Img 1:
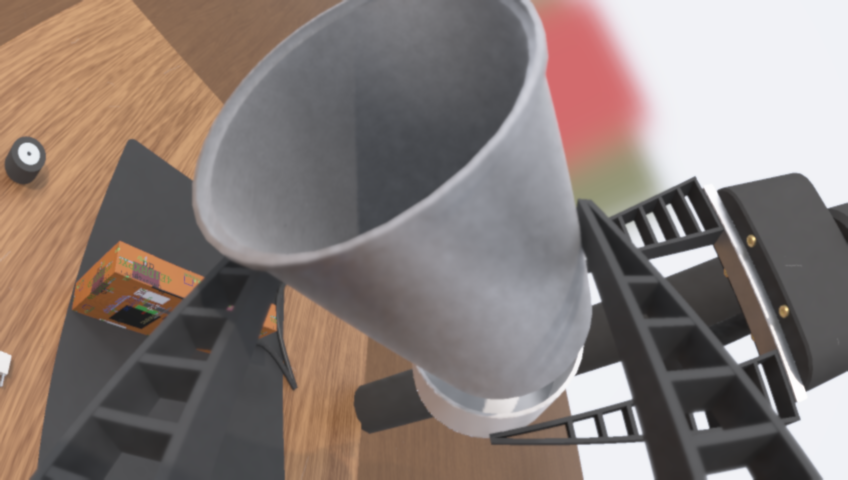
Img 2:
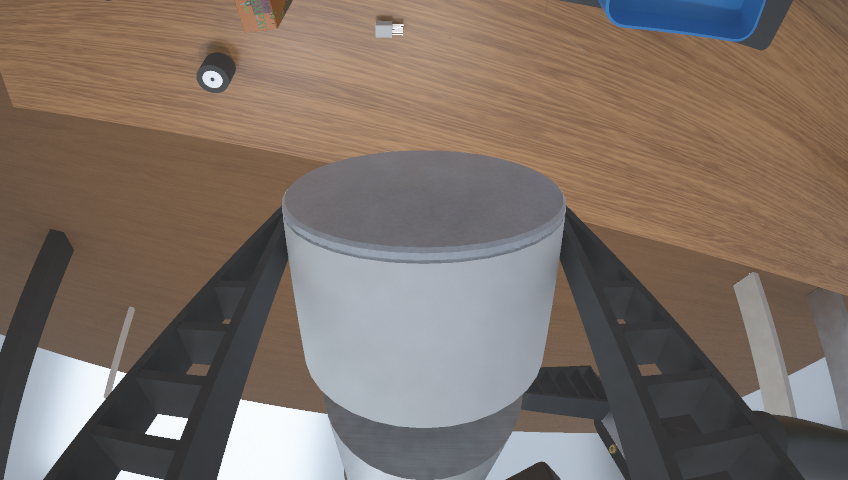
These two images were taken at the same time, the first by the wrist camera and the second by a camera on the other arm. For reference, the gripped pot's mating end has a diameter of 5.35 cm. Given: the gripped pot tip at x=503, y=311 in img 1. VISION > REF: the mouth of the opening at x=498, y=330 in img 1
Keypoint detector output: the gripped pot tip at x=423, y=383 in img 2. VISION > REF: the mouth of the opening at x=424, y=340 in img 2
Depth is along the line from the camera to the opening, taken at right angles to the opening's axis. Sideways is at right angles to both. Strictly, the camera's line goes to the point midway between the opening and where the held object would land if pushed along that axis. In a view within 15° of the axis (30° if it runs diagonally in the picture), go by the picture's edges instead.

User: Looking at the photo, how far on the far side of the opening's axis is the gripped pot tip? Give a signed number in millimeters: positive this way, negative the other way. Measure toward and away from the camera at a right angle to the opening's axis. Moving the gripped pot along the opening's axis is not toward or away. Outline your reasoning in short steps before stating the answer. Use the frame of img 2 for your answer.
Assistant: Img 2: tip at x=423, y=383, opening at x=424, y=340
Img 1: tip at x=503, y=311, opening at x=498, y=330
Let g be the gap along the axis, d the offset away from img 2's camera, and s the offset to the right in img 2
s ≈ 0.0 mm
In img 2 it looks 11.5 mm out along the axis: 0.79 g - 0.61 d = 11.5
In img 1 it looks -0.3 mm across the axis (right is positive): -0.88 d + 0.48 s = -0.3
Solving: g = 14.8 mm, d = 0.3 mm
Final answer: +0.3
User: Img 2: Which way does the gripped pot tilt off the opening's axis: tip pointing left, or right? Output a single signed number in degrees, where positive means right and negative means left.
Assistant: +3
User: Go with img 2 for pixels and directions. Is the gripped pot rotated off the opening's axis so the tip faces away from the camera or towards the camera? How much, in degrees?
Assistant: Towards, 22 degrees
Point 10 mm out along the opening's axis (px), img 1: x=502, y=318
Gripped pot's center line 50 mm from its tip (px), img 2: x=417, y=440
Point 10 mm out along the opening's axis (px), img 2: x=424, y=370
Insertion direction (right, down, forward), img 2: [0.00, -0.90, -0.43]
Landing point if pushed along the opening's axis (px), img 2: x=423, y=339
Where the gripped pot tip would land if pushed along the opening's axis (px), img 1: x=497, y=330
